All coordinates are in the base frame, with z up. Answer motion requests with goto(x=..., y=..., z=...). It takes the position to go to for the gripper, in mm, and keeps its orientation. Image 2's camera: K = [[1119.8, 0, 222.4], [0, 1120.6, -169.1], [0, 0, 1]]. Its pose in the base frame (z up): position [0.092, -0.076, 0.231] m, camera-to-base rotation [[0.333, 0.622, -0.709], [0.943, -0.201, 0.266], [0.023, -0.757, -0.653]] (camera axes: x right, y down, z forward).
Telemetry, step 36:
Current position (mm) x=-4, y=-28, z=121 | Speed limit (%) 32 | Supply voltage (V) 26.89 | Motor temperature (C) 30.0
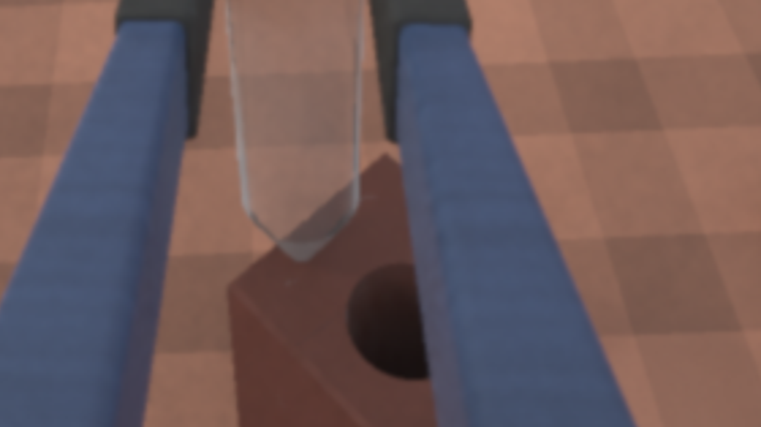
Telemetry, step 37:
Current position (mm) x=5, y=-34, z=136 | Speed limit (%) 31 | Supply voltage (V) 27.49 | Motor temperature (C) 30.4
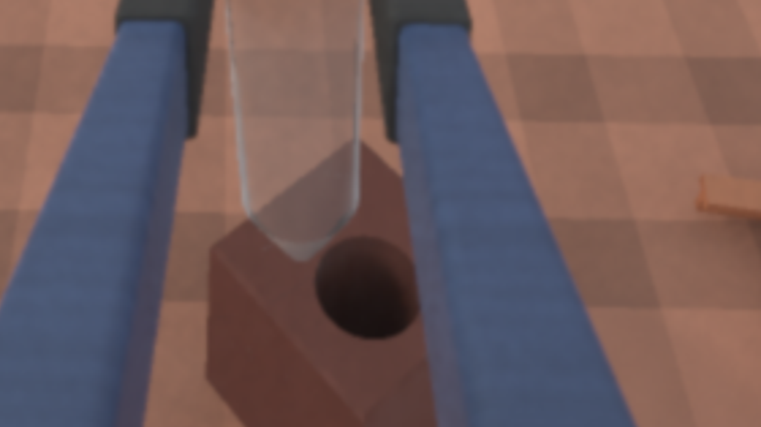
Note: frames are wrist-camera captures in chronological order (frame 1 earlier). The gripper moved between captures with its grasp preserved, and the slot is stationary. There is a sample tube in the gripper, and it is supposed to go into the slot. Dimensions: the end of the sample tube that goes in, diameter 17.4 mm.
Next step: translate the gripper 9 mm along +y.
goto(x=5, y=-25, z=136)
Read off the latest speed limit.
31%
